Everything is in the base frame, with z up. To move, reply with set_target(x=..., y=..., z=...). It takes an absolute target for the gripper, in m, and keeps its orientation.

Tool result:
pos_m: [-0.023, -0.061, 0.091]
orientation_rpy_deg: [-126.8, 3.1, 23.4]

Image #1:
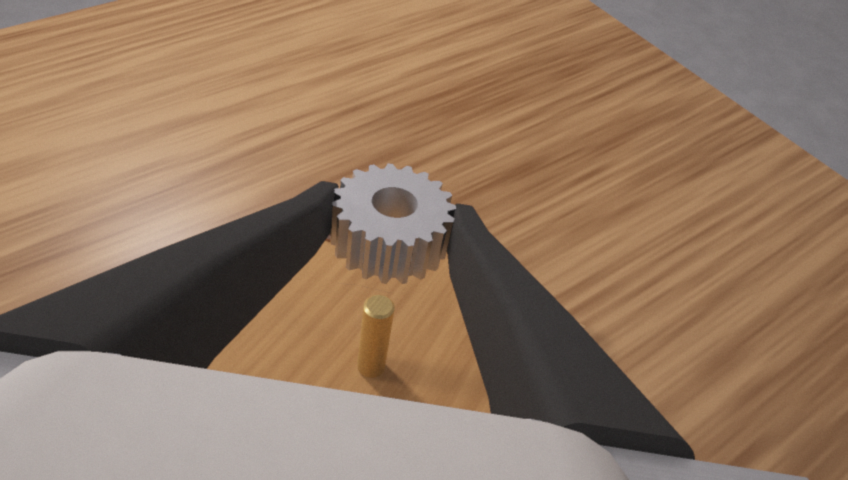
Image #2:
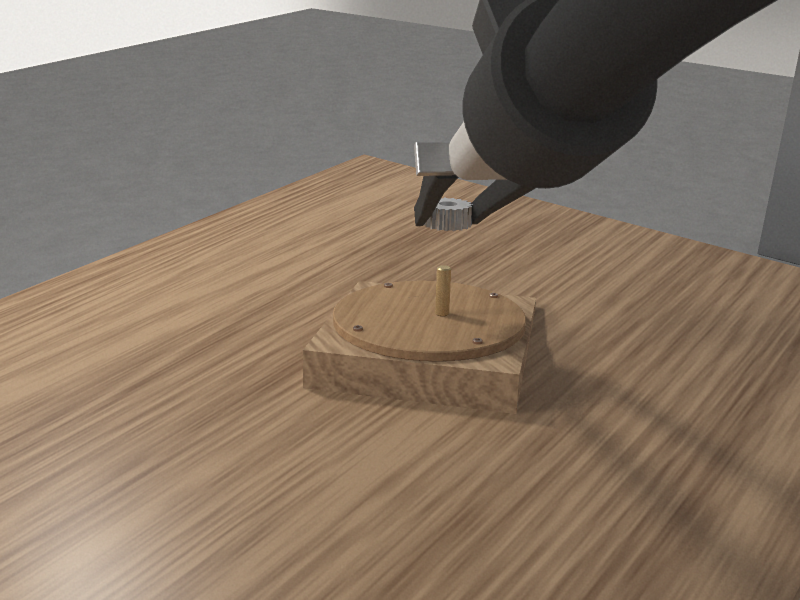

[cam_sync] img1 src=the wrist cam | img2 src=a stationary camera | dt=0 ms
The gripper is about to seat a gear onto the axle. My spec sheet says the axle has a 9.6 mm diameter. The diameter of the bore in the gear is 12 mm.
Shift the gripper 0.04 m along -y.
set_target(x=-0.023, y=-0.101, z=0.091)
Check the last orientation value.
[-126.8, 3.1, 23.4]
